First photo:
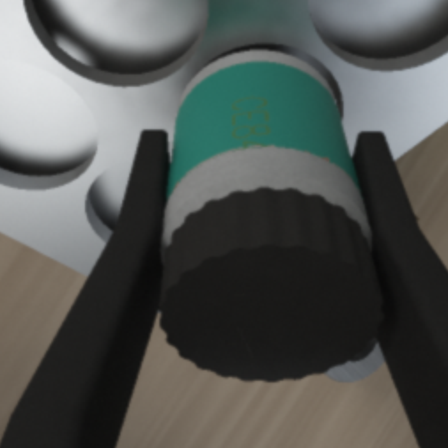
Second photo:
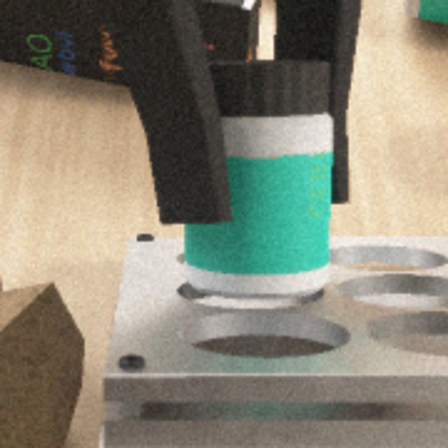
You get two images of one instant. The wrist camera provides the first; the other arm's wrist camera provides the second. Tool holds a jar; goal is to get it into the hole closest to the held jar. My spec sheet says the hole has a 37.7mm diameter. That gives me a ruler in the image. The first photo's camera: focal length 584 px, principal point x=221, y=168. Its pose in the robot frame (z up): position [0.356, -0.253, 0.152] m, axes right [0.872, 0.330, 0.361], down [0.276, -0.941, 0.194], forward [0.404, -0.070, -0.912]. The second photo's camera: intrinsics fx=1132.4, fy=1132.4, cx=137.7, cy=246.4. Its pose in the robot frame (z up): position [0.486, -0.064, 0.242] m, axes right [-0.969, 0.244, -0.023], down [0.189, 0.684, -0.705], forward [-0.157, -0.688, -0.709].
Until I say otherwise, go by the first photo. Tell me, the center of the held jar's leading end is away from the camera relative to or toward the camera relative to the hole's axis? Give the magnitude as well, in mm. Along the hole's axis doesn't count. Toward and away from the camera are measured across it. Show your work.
The first photo: leading end at x=256, y=118, hole at x=261, y=117
The second photo: leading end at x=256, y=285, hole at x=250, y=290
Let g be the gap along the axis, d the offset away from the first photo's camera, and s the offset to the right in the first photo
s ≈ -1.3 mm
In the first photo it looks 0.1 mm out along the axis: 0.56 g + 0.83 d + 0.01 s = 0.1
In the second photo it looks 1.4 mm out along the axis: 0.97 g + 0.14 d - 0.18 s = 1.4
Solving: g = 1.3 mm, d = -0.7 mm
Final answer: Toward, 0.7 mm
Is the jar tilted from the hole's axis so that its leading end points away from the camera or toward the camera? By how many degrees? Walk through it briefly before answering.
If it were straight, the jar would be seen about 34° from end-on
It's seen about 34° from end-on
Its tail end leans 34 - 34 = 0°
Final answer: 0°
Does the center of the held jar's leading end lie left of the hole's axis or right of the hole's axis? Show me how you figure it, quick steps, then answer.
Leading end at x=256, y=118, hole at x=261, y=117
Gap along the axis ≈ 1.3 mm
Pushed straight in, it lands at x=256, y=114
Its miss has a component of 5.8 px left
Scale that way ≈ 4.33 px/mm
Offset = 5.8 / 4.33 = 1.3 mm
Final answer: Left
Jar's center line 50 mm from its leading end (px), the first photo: x=268, y=290
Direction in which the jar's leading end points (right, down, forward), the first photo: [0.01, -0.63, 0.78]
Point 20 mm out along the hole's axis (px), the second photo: x=251, y=213
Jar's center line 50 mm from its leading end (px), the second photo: x=258, y=87
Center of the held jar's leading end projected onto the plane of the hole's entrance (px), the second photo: x=256, y=290
